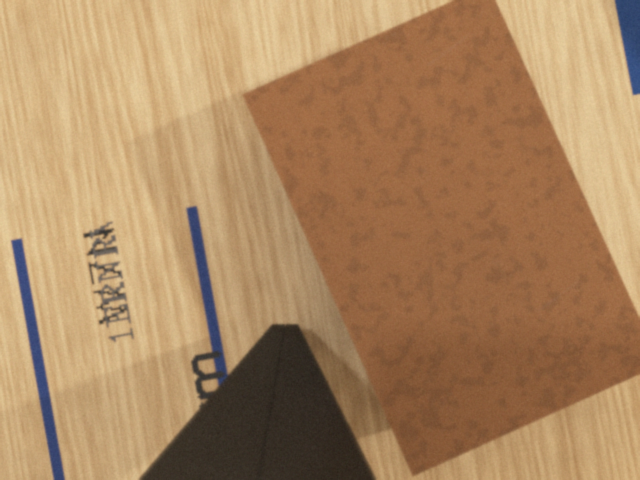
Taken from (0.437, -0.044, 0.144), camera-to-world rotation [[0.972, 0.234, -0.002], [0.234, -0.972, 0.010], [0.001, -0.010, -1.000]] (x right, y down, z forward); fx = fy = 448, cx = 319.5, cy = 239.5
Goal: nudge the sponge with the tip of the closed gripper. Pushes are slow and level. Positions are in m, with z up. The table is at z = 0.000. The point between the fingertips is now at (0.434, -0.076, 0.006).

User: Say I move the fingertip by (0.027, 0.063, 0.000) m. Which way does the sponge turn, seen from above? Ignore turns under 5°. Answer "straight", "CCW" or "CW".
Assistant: CW

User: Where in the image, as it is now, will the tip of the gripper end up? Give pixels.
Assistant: (419, 164)

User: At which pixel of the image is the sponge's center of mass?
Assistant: (435, 231)
